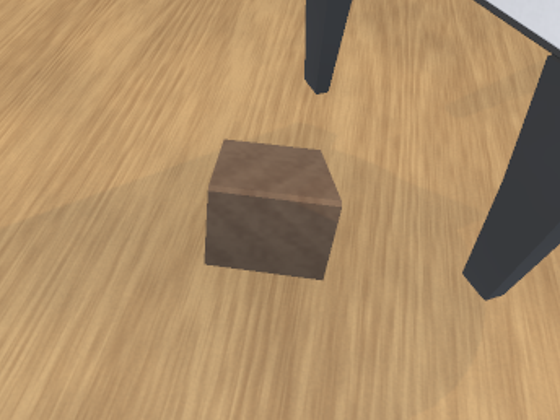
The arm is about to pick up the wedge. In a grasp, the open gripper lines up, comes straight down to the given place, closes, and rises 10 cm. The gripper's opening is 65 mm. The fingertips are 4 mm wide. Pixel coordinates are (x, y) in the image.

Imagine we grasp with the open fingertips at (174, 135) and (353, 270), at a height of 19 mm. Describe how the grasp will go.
It slips out as the fingers close.
